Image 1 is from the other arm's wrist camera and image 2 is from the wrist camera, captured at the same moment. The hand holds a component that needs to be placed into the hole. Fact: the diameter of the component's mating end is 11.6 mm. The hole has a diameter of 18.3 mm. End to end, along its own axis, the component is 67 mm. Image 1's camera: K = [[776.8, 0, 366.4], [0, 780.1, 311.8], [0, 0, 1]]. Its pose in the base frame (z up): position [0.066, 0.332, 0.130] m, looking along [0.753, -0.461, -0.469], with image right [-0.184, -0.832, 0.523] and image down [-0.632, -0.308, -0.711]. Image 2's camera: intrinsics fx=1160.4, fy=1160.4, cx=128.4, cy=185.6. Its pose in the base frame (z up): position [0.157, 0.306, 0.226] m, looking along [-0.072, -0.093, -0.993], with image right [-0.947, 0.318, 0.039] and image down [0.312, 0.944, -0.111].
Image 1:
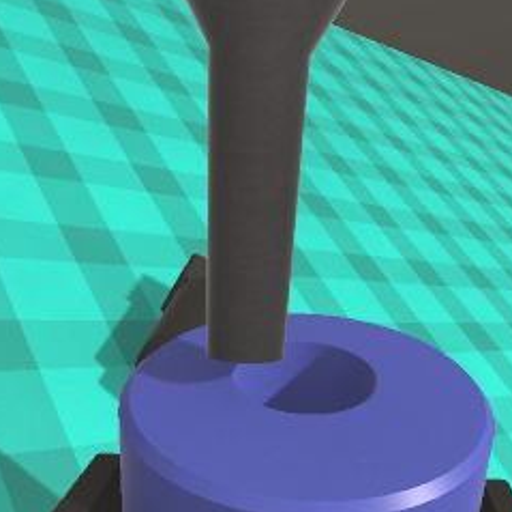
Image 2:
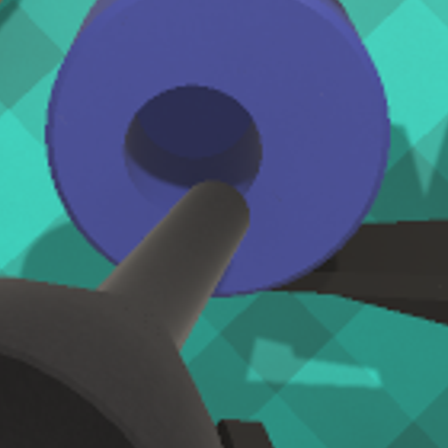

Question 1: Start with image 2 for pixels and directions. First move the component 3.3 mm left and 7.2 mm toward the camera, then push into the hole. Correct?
Not yet. Swing the component's rear end 16° right and 3° toward the camera, pivoting on its leading end. Then make that move, and guide it straight in.
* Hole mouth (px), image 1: (305, 375)
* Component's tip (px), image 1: (245, 355)
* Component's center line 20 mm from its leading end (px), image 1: (253, 188)
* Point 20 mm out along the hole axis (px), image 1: (317, 225)
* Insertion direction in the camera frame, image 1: [-0.10, 0.90, 0.42]
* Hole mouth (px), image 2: (192, 152)
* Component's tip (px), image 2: (216, 213)
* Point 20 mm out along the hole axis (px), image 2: (189, 206)
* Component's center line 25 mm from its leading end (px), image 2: (153, 298)
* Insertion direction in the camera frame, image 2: [0.07, -0.34, 0.94]
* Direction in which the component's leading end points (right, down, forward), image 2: [0.35, -0.36, 0.87]
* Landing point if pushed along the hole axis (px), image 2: (215, 203)
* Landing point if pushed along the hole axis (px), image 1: (244, 381)

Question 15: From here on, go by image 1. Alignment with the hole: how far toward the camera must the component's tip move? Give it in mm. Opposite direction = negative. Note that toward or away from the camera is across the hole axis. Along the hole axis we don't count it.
-2.2

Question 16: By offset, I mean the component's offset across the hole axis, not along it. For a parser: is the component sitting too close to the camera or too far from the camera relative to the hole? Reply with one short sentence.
It is too close to the camera.
